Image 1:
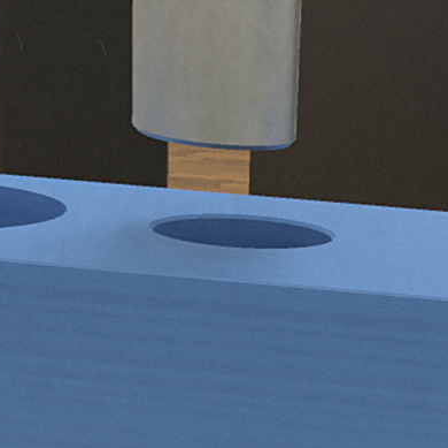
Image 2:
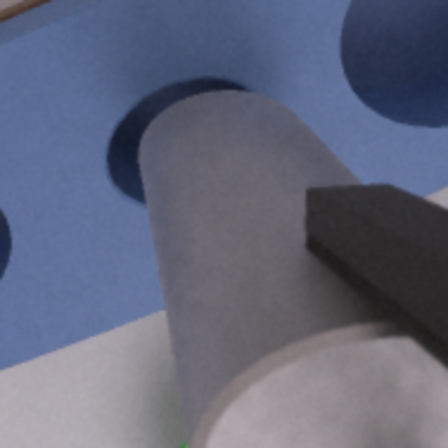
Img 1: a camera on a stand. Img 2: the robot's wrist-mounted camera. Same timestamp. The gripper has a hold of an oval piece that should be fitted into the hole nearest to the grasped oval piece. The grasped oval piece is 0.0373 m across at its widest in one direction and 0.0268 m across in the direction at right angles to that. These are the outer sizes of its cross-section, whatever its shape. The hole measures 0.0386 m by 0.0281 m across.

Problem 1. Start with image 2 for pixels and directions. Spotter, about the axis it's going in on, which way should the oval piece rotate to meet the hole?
Counterclockwise

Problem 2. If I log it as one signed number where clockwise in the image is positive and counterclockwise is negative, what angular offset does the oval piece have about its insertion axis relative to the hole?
23°

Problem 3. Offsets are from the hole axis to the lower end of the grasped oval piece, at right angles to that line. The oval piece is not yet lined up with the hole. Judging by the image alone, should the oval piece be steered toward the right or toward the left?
Toward the left

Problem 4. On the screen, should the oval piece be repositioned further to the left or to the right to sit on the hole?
It should be repositioned further to the left.

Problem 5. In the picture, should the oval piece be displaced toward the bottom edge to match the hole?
Yes
